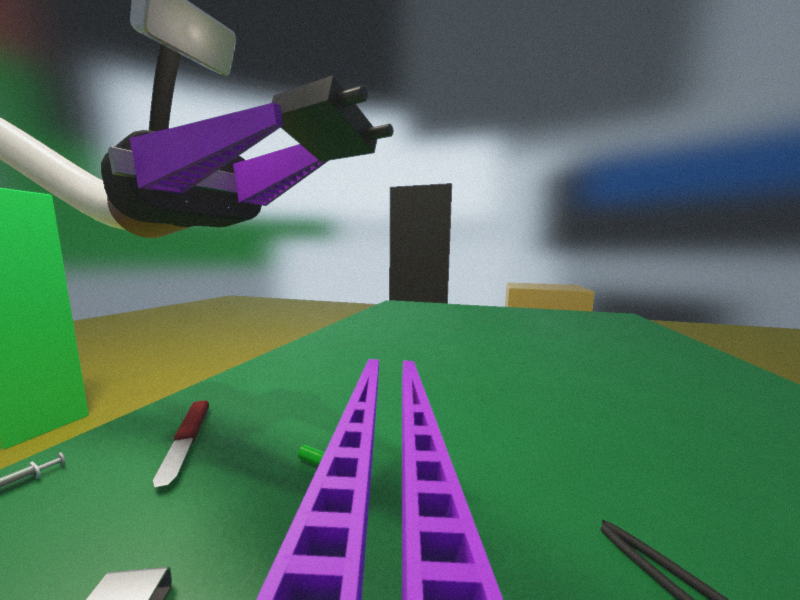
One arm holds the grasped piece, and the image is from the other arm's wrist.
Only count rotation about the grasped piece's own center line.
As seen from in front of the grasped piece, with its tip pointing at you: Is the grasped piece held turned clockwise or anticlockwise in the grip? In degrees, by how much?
18° clockwise
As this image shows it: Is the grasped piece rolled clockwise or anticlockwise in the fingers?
clockwise
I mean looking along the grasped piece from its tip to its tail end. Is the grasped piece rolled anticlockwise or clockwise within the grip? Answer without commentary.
clockwise
